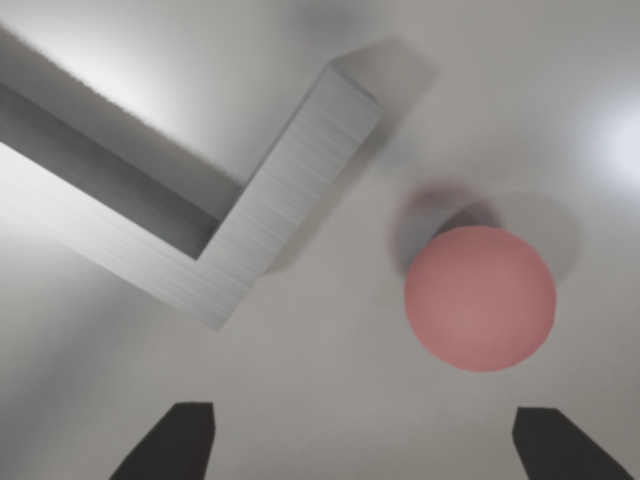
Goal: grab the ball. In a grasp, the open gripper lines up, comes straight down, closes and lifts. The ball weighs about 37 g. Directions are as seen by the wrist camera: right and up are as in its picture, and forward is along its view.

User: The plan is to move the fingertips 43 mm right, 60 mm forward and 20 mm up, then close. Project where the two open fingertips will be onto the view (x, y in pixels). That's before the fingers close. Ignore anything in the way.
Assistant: (382, 289) and (569, 291)

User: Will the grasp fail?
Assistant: No

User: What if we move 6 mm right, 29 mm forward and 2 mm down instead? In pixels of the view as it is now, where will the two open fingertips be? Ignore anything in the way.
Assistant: (261, 381) and (493, 384)

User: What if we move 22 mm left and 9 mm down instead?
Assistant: (107, 460) and (406, 465)

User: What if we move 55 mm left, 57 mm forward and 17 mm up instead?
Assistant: (85, 298) and (275, 301)

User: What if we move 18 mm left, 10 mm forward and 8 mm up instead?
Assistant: (145, 363) and (417, 368)
